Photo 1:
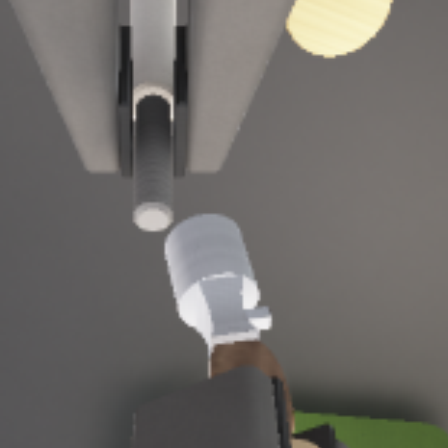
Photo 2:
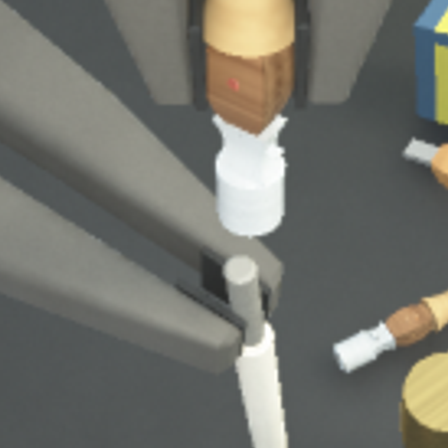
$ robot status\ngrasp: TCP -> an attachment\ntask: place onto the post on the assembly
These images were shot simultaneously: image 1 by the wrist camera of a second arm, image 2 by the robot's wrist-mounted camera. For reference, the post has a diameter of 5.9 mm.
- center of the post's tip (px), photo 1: (153, 220)
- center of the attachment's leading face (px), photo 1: (202, 242)
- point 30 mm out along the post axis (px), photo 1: (153, 382)
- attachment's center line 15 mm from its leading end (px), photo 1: (223, 320)
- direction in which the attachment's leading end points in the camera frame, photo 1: [-0.16, -0.82, 0.54]
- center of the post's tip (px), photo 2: (239, 267)
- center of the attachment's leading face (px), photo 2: (250, 213)
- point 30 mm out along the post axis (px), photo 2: (221, 162)
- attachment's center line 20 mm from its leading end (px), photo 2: (249, 125)
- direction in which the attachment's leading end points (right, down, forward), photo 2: [-0.02, 0.53, 0.85]
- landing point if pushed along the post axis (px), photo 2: (253, 233)
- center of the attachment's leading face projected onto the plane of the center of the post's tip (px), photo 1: (201, 210)
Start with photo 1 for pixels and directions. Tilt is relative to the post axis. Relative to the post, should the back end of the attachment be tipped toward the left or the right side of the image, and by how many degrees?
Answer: Toward the left side, 9 degrees
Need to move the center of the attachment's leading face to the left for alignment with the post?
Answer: yes
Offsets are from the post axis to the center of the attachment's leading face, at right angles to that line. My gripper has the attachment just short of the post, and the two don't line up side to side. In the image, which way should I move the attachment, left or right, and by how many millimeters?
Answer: Left, 7.2 mm
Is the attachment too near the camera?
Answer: Yes
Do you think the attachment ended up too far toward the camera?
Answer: Yes
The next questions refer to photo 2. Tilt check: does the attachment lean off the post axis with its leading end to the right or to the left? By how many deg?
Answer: 5 degrees left
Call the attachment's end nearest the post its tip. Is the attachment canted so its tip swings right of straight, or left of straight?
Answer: Left
